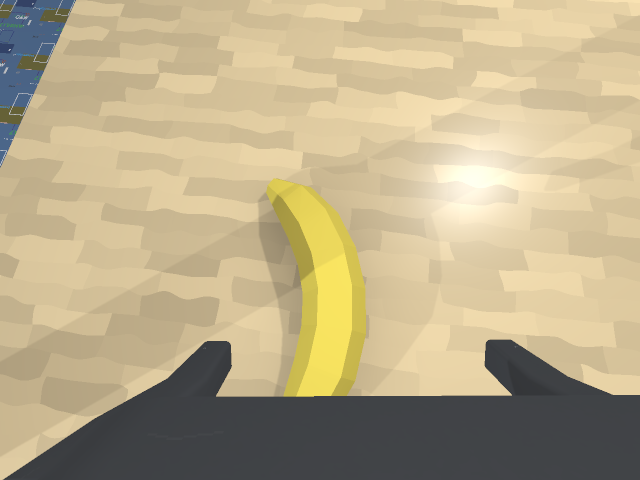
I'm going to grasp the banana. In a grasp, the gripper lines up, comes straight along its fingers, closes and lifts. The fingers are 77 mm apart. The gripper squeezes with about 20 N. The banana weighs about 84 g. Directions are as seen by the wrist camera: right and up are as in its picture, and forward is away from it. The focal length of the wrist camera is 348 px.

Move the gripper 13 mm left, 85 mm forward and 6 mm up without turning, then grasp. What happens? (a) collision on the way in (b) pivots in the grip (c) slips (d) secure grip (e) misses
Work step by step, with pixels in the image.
Open fingertips: (246, 292) and (387, 291)
Their height above the table: 13 mm
Way in: clear.
The fingers overlap it by 21 mm from their tips.
Width at the pads: 34 mm
Once gripped, the pads press on it about 5° from head-on.
Weight: about 84 g
Center of mass: (320, 292)
The pads can hold that.
Answer: d
